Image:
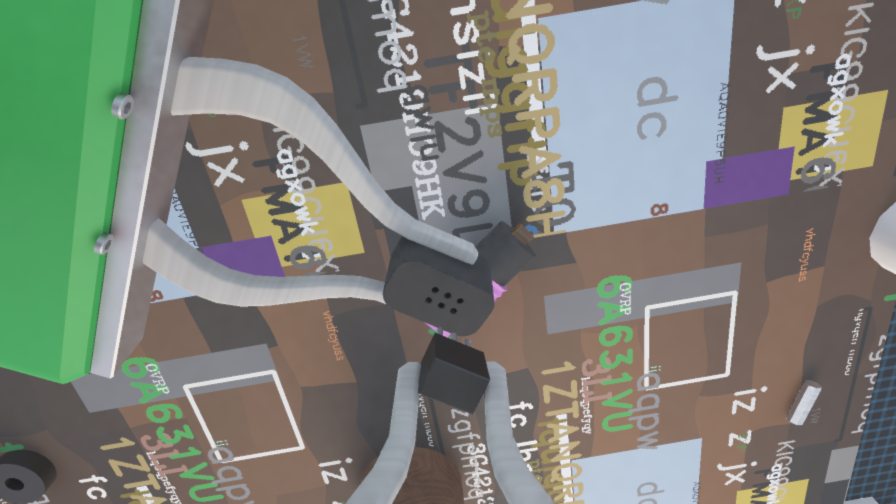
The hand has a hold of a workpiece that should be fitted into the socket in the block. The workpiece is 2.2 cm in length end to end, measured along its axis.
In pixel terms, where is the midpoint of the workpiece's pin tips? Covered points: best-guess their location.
(450, 341)

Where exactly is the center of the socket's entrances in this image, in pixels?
(444, 300)

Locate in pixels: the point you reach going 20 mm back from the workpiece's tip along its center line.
(453, 382)

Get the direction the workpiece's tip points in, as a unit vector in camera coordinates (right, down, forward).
[-0.04, -0.21, 0.98]

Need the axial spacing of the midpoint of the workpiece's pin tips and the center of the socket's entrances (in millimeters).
10.5 mm

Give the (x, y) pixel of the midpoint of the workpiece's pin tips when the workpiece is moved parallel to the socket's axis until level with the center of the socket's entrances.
(450, 313)

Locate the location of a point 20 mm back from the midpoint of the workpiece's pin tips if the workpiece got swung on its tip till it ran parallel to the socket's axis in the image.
(449, 410)

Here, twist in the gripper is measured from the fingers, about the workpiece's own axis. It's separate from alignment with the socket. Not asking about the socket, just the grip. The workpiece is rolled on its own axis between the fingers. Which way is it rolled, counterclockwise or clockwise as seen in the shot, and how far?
Clockwise, 25°

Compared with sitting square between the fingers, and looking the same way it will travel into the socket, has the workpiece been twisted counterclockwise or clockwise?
clockwise

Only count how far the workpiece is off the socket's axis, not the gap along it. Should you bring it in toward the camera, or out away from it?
In toward the camera

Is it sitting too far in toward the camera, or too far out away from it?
Too far out away from it

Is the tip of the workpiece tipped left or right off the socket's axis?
left

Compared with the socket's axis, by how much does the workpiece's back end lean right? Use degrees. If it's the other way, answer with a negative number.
2

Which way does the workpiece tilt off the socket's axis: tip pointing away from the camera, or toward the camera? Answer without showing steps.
away

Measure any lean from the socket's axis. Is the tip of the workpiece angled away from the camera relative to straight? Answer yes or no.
yes
